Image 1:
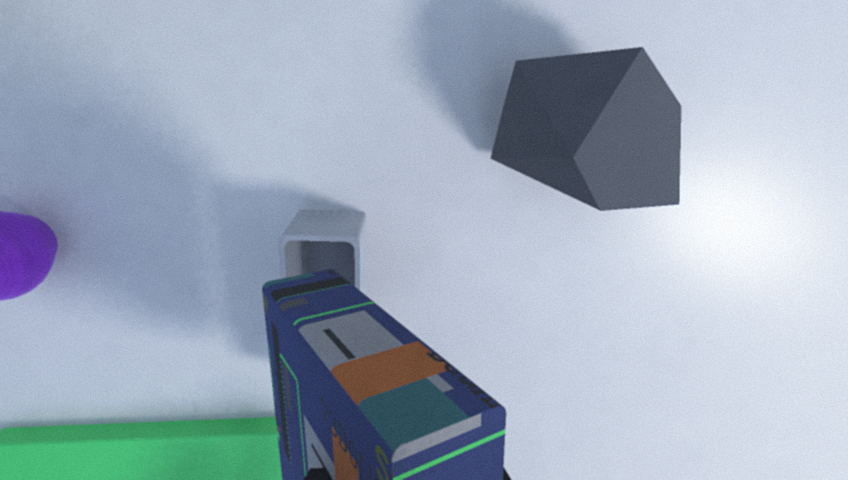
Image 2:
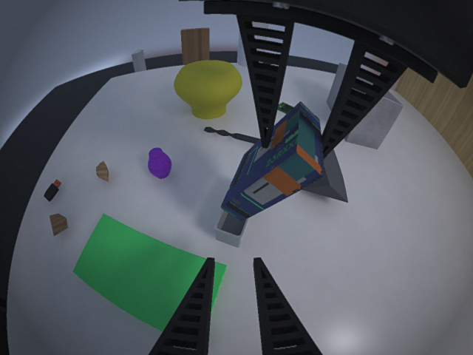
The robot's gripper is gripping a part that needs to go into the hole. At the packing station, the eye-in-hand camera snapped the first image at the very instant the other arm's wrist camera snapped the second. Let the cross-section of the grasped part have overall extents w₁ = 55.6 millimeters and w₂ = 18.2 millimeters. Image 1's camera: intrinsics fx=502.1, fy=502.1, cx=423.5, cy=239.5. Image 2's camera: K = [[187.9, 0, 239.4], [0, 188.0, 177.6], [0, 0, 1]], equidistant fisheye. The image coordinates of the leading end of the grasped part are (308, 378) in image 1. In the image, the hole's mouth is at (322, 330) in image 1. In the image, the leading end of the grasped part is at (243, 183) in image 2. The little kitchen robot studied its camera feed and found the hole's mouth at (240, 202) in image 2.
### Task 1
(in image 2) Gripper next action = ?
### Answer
Swing the part's tail end 30° to the left and 2° further from the camera, pivoting on its leading end. Move the part 0.9 mm to the left and 0.9 mm nearer to the camera. Then push it straight in.
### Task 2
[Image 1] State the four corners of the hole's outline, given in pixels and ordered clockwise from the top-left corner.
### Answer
(283, 240), (354, 241), (356, 409), (294, 408)
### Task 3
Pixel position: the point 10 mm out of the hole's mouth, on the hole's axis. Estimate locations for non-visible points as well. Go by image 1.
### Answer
(316, 349)
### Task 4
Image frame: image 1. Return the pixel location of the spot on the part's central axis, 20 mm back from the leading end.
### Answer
(339, 422)
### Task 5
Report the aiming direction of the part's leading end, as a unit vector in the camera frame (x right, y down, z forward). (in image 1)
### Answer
[-0.52, -0.25, 0.82]
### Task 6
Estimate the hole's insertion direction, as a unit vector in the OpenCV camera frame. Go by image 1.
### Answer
[-0.03, -0.35, 0.94]
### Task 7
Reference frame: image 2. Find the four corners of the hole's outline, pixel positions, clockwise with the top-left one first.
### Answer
(240, 174), (260, 180), (239, 236), (215, 227)
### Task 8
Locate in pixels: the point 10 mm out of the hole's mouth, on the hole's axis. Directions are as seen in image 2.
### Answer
(241, 195)
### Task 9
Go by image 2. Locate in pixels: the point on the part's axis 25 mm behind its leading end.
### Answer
(265, 167)
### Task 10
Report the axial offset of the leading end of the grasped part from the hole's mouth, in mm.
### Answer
24.7
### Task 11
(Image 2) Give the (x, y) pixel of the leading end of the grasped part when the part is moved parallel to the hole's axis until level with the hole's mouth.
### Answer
(241, 201)
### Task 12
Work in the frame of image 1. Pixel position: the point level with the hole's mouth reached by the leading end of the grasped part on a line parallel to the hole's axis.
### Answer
(324, 327)
